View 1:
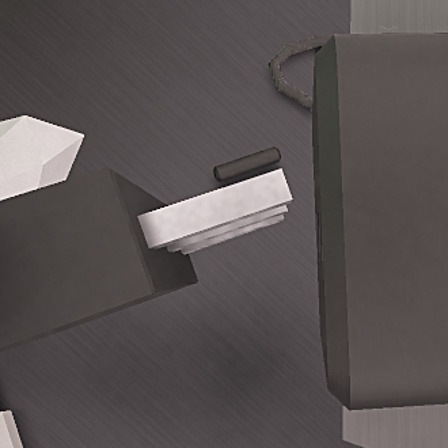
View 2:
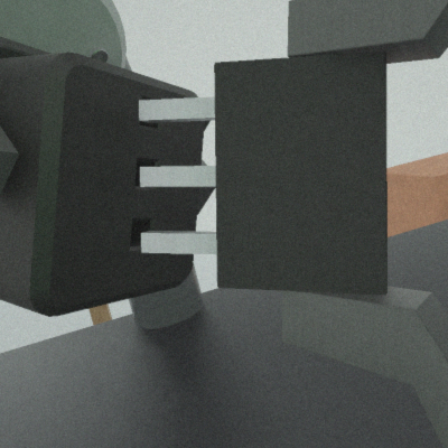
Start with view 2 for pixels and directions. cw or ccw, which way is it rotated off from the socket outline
ccw

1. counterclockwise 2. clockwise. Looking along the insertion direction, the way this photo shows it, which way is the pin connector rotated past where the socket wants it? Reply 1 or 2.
1

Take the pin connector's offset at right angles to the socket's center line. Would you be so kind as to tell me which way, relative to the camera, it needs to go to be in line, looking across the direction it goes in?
Away from the camera

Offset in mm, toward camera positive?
5.3 mm

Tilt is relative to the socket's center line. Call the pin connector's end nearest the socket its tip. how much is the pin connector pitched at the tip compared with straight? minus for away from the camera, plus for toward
+17°

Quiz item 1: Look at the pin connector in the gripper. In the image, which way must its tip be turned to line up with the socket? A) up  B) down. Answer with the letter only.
A
